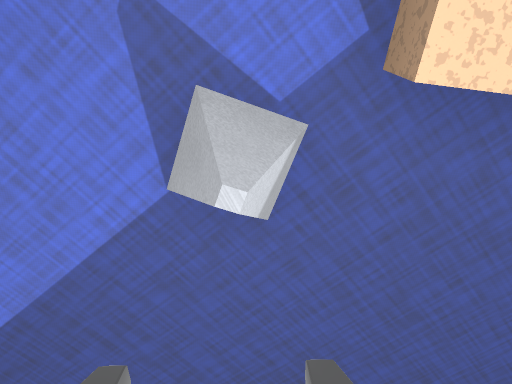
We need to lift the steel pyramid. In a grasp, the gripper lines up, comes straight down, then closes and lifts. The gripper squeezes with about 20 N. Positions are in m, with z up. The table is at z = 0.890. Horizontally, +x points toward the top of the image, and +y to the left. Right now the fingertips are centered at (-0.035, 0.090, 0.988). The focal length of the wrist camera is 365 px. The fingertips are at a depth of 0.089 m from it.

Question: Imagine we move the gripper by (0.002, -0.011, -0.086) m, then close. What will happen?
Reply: A finger hits the steel pyramid on the way in.

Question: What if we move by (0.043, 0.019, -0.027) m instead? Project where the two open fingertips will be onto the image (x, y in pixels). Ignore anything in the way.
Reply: (60, 169) and (226, 165)
